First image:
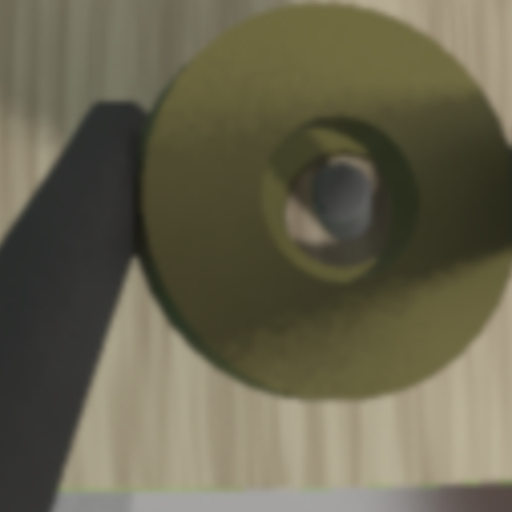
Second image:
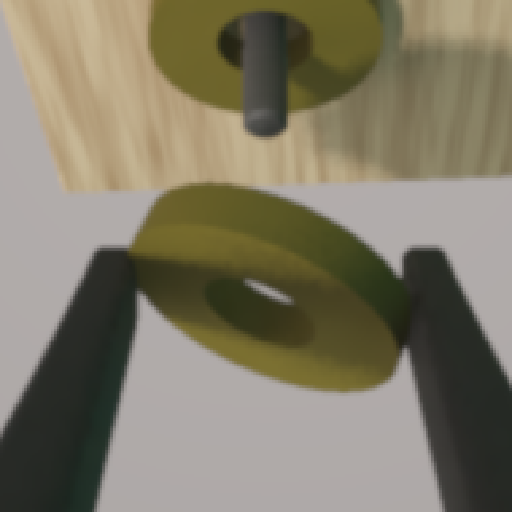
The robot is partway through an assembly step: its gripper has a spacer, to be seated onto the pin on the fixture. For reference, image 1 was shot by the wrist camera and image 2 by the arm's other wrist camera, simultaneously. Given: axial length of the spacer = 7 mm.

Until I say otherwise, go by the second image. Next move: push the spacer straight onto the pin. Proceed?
Not yet. Tilt the spacer's back end 22° right, pivoting on its leading end. Move the spacer 6.4 mm to the far side. Then push it straight on.
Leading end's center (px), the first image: (317, 207)
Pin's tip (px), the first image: (341, 190)
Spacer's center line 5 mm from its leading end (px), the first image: (333, 201)
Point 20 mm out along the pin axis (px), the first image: (338, 166)
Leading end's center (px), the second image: (278, 270)
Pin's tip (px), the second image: (265, 128)
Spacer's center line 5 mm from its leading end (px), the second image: (265, 299)
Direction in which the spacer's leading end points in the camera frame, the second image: [0.37, -0.71, 0.60]
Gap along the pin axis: 31.4 mm
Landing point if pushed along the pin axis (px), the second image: (276, 104)
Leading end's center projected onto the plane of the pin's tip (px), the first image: (325, 237)
